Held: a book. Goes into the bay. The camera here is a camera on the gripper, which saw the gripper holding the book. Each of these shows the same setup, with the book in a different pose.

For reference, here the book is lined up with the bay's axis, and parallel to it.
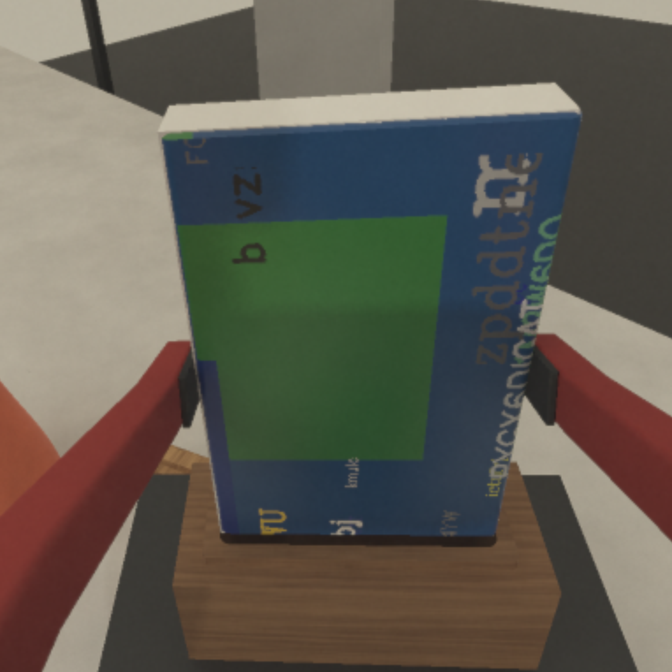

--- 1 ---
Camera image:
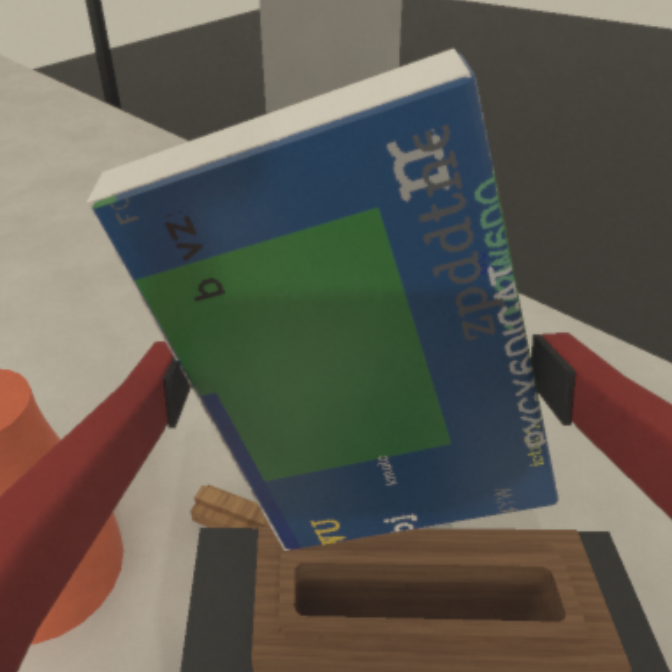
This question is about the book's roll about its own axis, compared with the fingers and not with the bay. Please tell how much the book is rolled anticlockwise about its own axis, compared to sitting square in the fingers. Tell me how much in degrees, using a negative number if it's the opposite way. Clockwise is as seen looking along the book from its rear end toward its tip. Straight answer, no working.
0
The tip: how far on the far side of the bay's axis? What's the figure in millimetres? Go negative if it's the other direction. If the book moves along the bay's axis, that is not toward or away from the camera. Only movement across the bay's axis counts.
6.2
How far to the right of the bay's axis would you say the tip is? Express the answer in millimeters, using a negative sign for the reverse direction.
-6.2
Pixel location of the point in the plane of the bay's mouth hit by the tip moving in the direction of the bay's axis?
(406, 569)

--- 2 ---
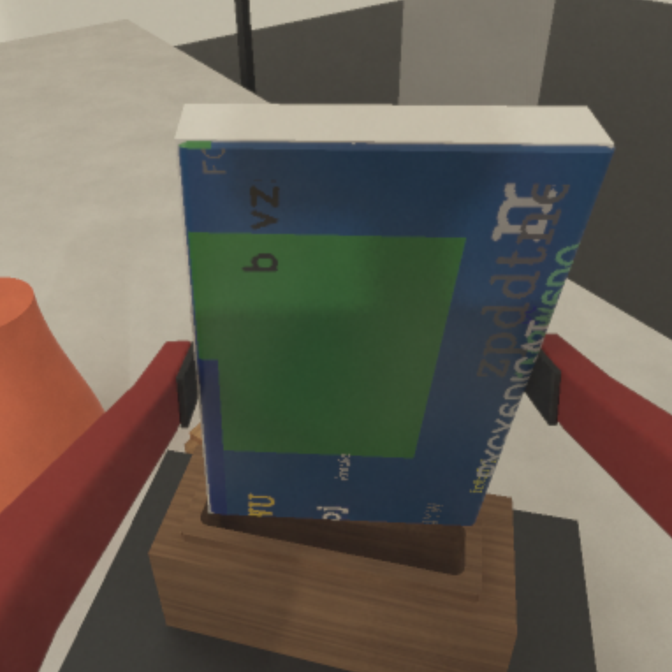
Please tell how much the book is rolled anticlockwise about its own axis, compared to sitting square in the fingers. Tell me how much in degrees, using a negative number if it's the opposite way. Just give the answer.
0
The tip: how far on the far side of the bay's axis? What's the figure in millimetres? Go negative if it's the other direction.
3.6
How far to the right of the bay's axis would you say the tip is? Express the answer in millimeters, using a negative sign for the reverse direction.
3.3
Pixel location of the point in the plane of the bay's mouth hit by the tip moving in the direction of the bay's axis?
(339, 514)

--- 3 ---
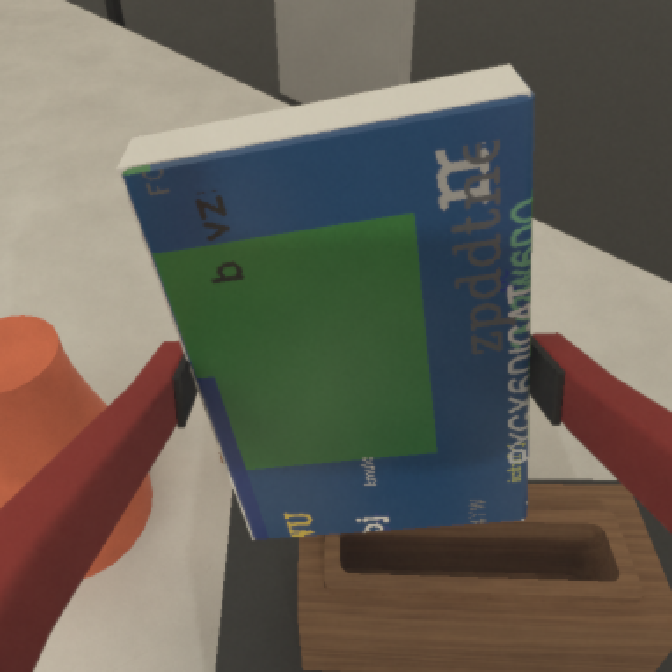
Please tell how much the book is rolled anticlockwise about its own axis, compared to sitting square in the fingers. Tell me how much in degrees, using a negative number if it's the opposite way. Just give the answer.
0
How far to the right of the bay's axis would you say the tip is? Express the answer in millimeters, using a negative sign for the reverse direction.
-27.9
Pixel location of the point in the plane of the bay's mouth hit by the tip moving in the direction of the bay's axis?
(380, 535)

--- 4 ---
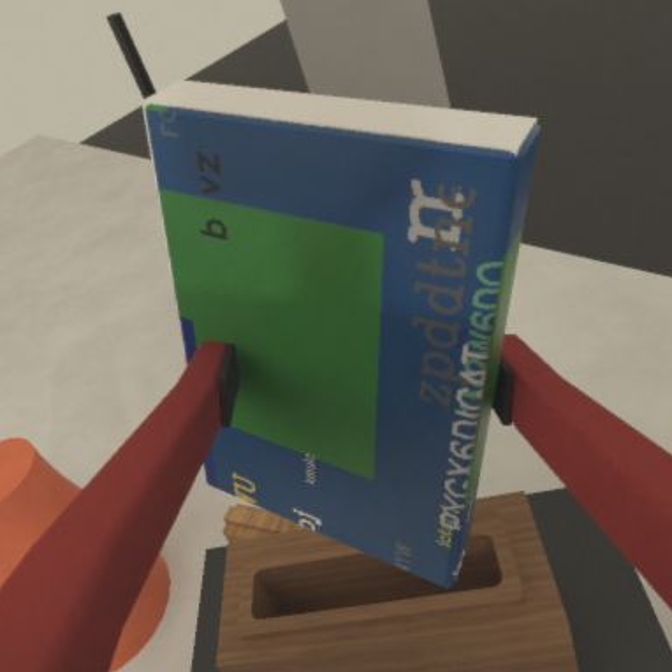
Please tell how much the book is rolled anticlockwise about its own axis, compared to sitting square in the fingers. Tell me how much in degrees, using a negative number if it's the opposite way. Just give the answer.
-27
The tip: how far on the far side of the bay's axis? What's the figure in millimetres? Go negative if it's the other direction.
1.9
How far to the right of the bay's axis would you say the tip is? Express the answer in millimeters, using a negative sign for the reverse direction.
-3.2
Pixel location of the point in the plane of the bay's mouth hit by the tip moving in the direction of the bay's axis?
(358, 576)

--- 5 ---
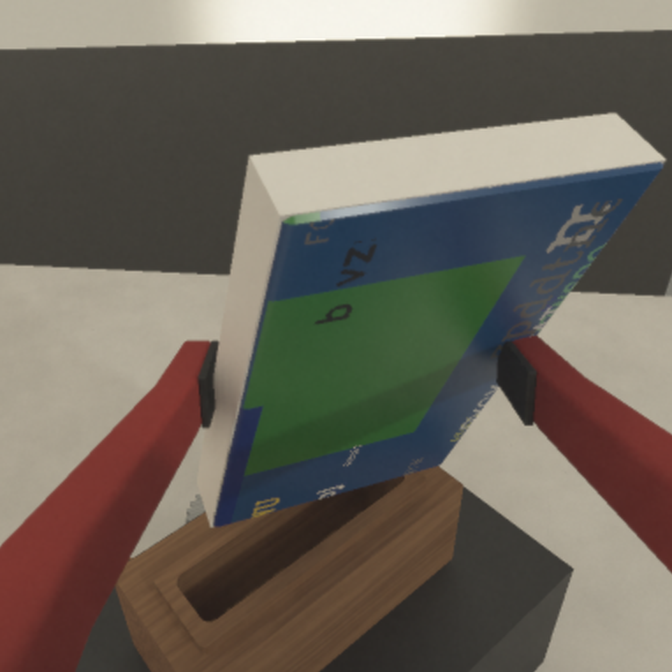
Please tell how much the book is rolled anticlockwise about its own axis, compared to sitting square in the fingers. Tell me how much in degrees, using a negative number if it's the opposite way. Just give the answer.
21
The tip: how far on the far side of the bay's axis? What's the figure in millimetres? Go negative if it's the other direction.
11.6
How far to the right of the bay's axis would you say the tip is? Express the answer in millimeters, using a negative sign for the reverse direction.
9.1
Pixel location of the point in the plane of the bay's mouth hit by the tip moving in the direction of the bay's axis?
(324, 496)

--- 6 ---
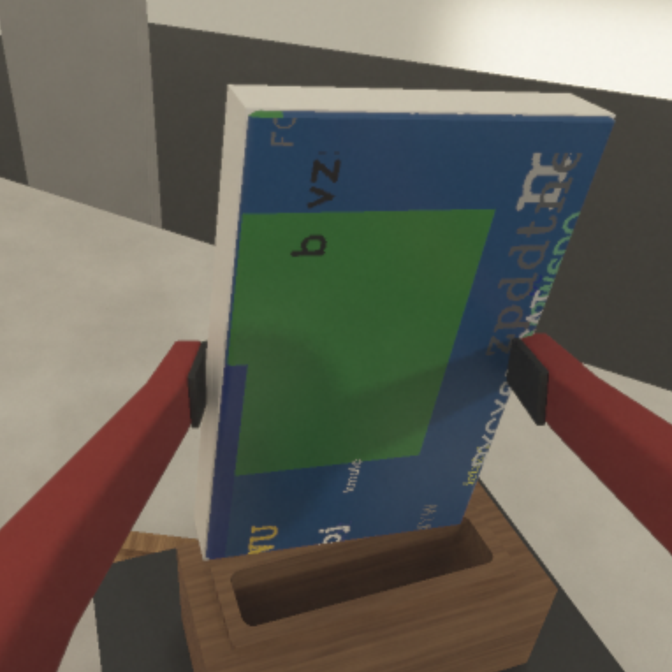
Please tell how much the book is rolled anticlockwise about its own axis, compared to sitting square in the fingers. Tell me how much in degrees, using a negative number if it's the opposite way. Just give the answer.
18
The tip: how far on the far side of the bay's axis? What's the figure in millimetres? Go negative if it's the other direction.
1.1
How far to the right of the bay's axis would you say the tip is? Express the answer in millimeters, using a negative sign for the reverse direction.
-11.8
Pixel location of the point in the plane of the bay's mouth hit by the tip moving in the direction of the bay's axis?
(326, 555)

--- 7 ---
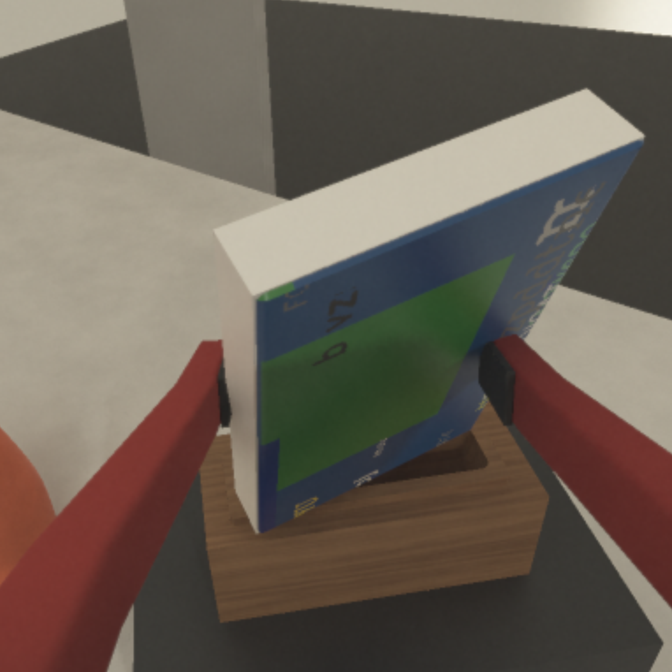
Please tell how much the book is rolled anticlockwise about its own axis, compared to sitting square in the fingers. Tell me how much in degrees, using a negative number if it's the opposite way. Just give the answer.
28
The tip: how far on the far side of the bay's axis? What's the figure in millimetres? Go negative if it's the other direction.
-3.3
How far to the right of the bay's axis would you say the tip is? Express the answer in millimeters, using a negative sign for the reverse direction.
-1.3
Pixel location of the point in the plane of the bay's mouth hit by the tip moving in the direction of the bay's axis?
(356, 471)
